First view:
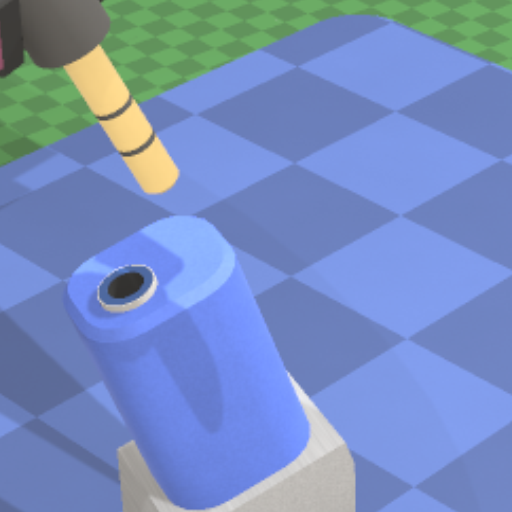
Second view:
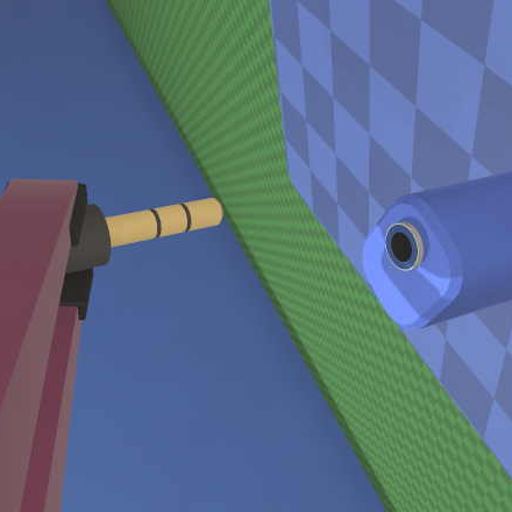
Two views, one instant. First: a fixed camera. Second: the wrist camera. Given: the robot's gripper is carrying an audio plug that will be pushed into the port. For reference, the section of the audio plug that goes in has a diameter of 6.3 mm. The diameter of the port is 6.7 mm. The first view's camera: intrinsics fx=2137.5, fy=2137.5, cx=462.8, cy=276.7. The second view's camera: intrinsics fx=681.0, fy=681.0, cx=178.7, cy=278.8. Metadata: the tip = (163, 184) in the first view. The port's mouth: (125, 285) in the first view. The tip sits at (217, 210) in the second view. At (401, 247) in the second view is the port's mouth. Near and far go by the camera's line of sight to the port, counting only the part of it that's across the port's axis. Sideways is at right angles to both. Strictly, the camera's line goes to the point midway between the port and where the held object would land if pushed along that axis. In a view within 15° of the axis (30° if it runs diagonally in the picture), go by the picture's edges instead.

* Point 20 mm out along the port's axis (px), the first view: (83, 199)
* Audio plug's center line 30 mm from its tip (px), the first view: (71, 39)
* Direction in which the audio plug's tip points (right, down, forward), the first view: [0.37, 0.69, 0.62]
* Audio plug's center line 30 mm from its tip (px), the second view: (97, 234)
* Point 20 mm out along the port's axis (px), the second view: (324, 266)
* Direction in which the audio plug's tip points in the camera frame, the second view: [0.87, -0.21, 0.45]
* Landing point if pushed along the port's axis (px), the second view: (334, 186)
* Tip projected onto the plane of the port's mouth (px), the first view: (229, 328)
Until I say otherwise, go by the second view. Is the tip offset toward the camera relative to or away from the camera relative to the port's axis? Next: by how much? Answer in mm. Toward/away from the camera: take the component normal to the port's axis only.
Away, 20 mm
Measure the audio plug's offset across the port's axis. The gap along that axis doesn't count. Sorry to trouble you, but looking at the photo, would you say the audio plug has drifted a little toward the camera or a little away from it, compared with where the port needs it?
away
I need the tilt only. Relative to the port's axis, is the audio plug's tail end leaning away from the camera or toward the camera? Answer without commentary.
Toward
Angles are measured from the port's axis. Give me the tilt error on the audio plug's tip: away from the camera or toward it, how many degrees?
Away from the camera, 7°
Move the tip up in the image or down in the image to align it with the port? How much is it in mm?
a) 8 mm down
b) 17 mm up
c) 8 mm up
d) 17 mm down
d
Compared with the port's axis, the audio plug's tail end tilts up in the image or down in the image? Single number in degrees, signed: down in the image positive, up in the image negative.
0
